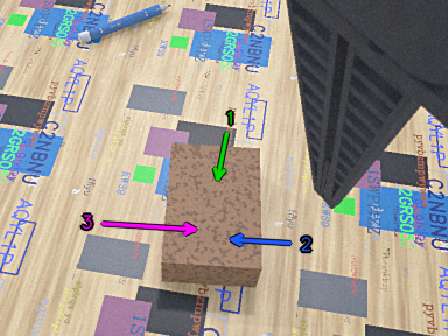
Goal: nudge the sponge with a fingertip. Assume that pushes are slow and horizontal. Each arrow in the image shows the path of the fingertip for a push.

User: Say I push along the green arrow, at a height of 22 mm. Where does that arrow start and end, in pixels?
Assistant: From [226, 133] to [217, 178]

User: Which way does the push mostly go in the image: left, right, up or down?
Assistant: down

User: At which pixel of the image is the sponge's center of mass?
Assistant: [212, 212]

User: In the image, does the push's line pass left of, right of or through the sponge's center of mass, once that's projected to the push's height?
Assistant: Through it

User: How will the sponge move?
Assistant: It slides along with almost no turn.
